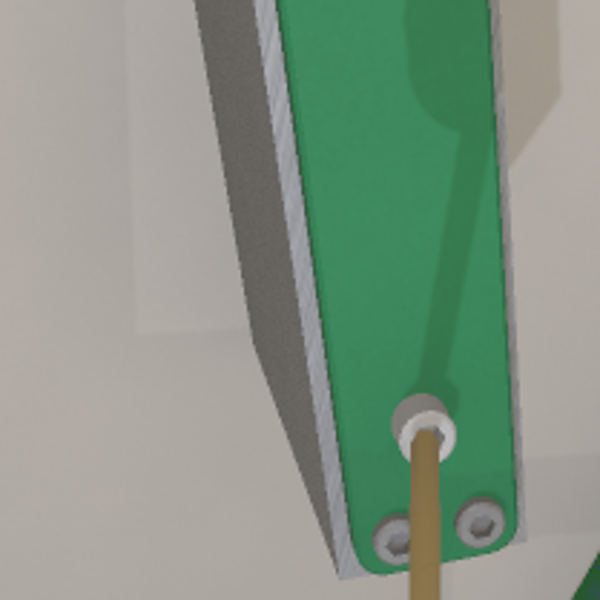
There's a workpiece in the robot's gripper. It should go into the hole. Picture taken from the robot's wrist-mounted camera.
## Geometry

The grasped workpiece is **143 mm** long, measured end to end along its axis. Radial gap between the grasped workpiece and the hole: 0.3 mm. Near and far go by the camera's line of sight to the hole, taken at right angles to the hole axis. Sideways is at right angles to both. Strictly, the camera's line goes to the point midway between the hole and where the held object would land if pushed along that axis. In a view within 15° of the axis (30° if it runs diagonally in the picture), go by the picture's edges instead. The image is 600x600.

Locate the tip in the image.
[424, 442]

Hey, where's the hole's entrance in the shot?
[428, 440]

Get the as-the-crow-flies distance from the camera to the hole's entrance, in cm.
20.2 cm

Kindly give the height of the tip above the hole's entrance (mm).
1 mm

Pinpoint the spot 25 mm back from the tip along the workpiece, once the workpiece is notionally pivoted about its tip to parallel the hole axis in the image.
[478, 553]

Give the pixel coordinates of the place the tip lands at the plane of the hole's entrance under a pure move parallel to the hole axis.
[422, 436]

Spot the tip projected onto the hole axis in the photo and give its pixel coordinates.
[431, 446]

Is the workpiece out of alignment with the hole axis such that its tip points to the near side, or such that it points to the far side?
far side

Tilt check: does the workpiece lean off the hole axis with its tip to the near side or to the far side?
far side

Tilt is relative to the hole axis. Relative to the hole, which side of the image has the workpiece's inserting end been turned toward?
Right

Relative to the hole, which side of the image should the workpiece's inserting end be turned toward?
Left

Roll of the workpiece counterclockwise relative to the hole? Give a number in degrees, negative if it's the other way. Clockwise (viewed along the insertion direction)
-6
